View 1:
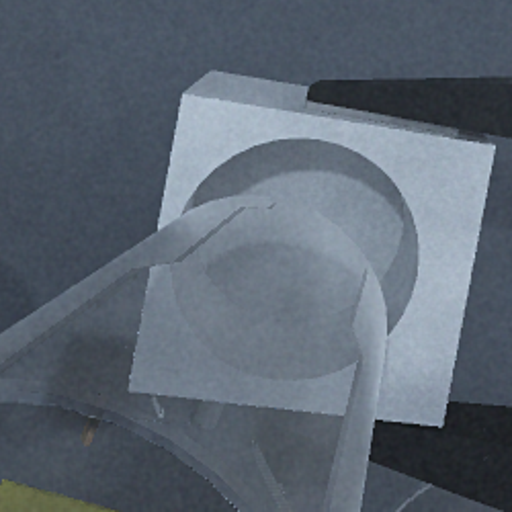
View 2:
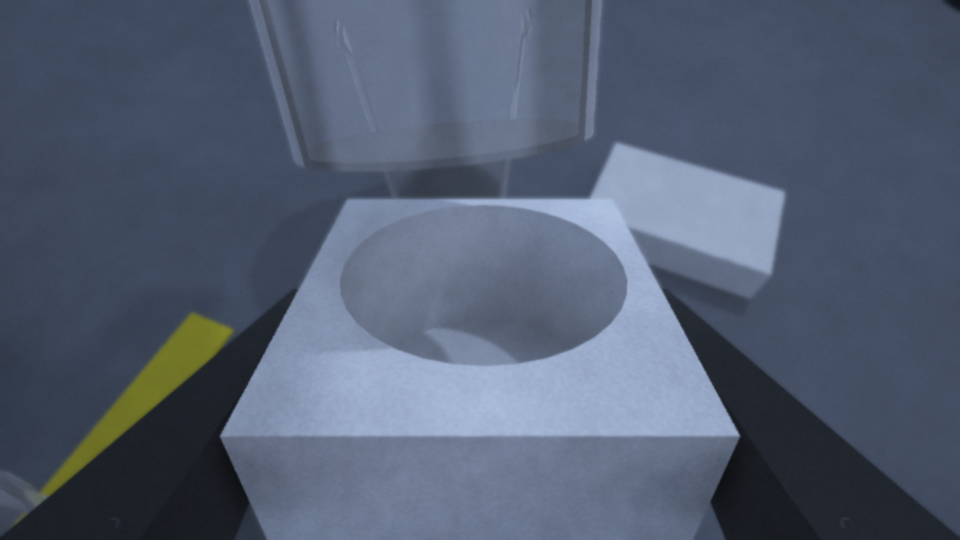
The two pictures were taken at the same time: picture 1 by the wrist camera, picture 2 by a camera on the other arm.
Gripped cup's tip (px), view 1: x=255, y=324
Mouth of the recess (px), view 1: x=297, y=259
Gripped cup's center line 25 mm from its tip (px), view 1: x=216, y=385
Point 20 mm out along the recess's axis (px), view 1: x=295, y=289
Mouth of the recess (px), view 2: x=483, y=266
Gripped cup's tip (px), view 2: x=445, y=141
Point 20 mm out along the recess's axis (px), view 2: x=483, y=170
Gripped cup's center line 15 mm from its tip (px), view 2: x=435, y=52
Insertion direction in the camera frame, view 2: [0.00, 0.84, 0.55]
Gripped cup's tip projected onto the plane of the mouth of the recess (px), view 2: x=449, y=249
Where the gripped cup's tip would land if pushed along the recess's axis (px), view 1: x=262, y=286

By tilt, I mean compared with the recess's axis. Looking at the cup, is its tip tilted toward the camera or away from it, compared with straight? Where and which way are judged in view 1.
toward

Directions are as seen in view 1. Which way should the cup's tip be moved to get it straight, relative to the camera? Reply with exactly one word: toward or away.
away

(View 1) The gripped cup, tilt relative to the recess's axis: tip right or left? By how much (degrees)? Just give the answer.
Right, 11.2 degrees

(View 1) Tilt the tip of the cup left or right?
Left

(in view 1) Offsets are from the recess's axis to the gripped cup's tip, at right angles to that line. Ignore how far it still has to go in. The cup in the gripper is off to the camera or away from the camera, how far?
Away from the camera, 6.6 mm.

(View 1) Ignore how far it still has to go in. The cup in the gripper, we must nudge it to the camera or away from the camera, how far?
To the camera, 6.6 mm.
